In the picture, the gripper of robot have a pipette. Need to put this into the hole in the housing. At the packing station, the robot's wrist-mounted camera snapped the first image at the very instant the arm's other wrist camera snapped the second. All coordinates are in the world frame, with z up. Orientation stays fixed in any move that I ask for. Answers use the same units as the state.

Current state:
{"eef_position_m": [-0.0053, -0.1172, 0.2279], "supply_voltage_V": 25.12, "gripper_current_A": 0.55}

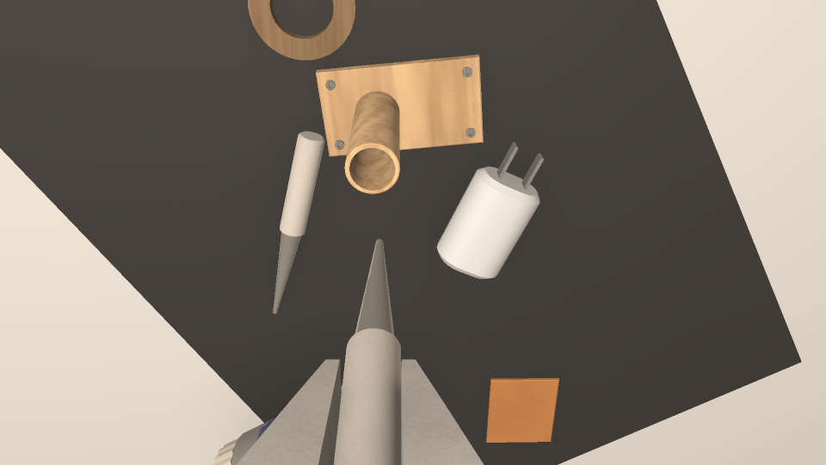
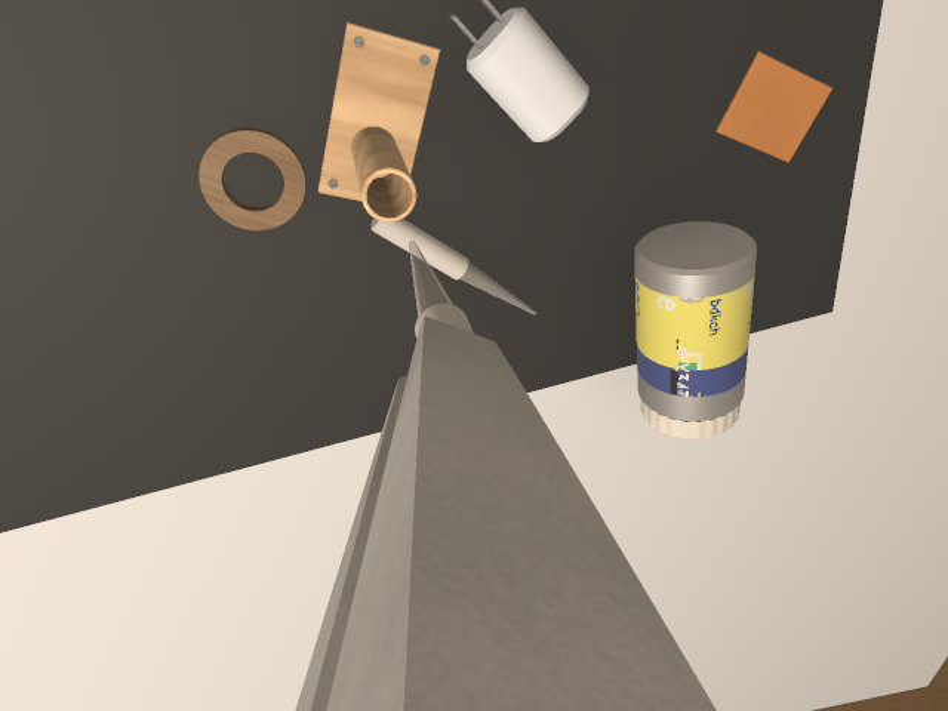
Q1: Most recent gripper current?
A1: 0.55 A
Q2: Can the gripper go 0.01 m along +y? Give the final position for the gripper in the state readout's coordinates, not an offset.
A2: [-0.0053, -0.1072, 0.2279]
